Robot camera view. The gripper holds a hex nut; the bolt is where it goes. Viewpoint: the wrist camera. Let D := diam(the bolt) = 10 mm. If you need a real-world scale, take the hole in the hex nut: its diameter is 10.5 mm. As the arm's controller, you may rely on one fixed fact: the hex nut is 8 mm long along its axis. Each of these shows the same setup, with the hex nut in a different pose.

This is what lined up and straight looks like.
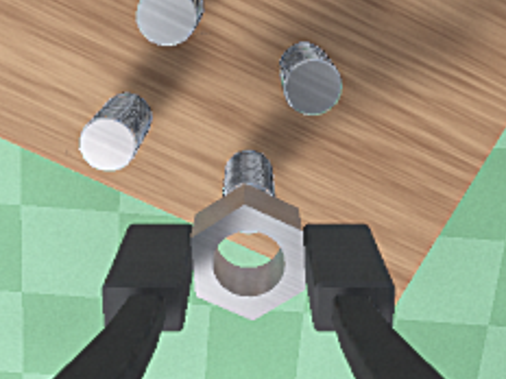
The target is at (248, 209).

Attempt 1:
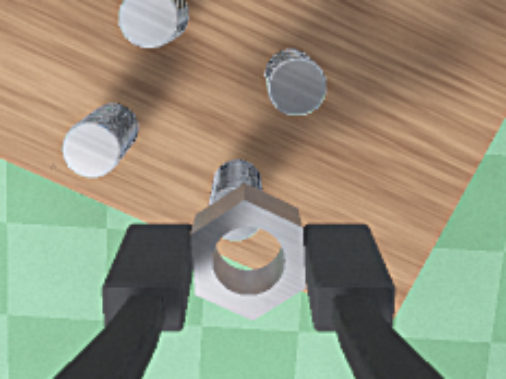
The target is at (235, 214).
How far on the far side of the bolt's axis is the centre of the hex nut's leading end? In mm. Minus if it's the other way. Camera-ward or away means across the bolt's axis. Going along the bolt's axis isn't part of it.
+0.8
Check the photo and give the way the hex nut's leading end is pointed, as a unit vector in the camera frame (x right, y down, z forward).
[0.00, -0.17, 0.98]

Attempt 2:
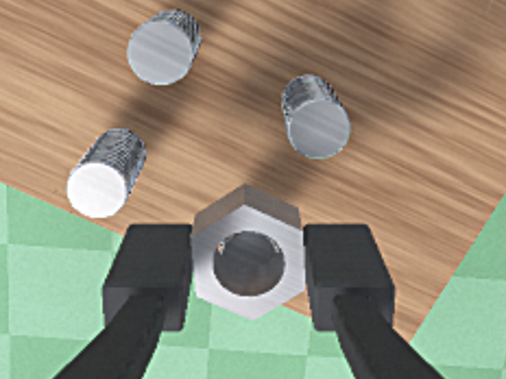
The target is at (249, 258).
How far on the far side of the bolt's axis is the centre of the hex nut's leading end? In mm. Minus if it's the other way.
-4.6
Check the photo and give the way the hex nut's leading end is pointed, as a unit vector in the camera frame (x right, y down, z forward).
[0.00, -0.25, 0.97]

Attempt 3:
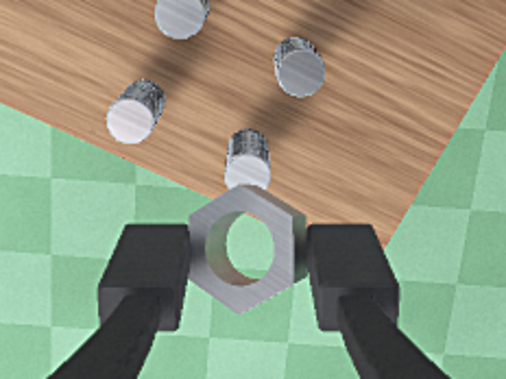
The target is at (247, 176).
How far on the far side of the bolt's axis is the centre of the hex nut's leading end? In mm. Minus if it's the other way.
-0.8
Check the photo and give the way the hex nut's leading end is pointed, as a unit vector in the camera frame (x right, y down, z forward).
[0.33, 0.15, 0.93]

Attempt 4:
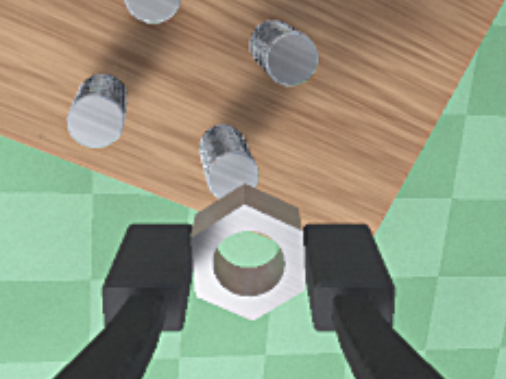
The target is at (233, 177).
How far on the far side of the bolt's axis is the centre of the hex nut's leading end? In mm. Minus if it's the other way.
+2.9
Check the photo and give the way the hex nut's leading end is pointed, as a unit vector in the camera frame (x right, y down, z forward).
[0.00, -0.25, 0.97]

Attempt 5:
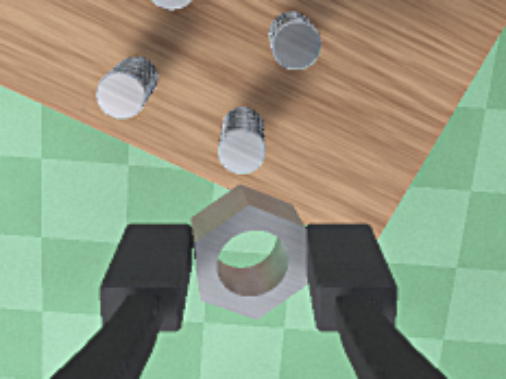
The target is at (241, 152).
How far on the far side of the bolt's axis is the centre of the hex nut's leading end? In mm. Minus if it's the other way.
+4.0
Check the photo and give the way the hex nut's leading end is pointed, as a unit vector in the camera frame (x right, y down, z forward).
[-0.16, -0.25, 0.96]

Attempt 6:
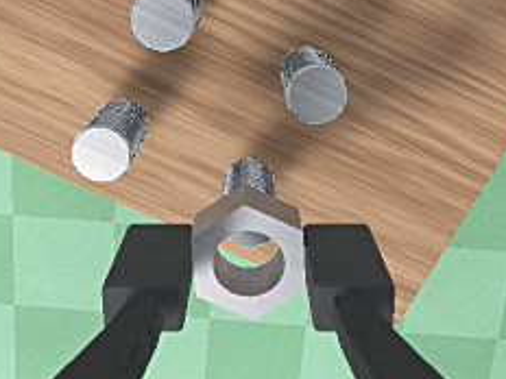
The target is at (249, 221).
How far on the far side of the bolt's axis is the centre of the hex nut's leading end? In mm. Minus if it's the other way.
0.0
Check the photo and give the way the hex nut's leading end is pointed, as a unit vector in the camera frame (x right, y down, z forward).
[0.00, -0.25, 0.97]

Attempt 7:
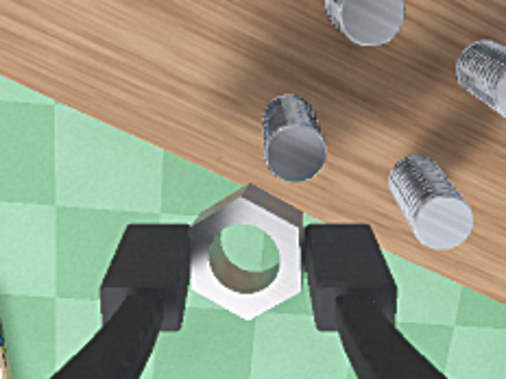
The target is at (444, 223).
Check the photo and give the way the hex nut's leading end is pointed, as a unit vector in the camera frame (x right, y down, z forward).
[0.16, -0.12, 0.98]
